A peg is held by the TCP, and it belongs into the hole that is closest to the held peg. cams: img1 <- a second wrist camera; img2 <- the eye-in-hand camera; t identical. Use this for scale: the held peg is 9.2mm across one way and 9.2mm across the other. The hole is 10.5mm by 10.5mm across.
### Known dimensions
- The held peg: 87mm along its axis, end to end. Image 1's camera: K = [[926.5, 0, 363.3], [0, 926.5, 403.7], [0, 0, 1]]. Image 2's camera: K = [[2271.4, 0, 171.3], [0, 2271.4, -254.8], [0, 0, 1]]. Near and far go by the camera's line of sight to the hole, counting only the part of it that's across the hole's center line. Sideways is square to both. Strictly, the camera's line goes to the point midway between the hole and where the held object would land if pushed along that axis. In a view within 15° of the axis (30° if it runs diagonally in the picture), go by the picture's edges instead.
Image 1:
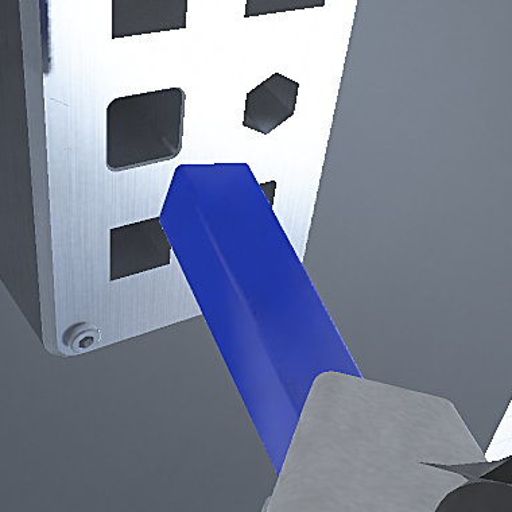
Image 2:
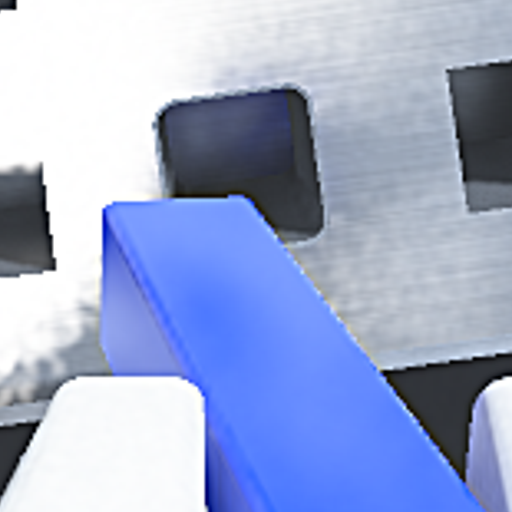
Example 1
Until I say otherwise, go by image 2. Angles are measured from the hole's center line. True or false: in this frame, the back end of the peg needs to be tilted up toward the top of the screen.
True

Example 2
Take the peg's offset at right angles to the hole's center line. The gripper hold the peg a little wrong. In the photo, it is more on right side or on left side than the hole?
Left side

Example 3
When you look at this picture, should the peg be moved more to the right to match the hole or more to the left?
right

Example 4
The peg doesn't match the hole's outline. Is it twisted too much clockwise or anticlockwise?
clockwise

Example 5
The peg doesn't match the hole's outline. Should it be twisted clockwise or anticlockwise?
anticlockwise

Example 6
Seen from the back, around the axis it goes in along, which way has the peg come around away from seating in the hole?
Clockwise

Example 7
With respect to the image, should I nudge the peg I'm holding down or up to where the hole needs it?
up

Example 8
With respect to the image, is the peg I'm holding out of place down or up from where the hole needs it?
down

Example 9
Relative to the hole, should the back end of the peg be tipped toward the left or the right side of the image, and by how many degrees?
Toward the left side, 9.0 degrees

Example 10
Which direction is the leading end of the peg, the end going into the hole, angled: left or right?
left

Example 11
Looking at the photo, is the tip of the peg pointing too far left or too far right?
It's pointing too far left.
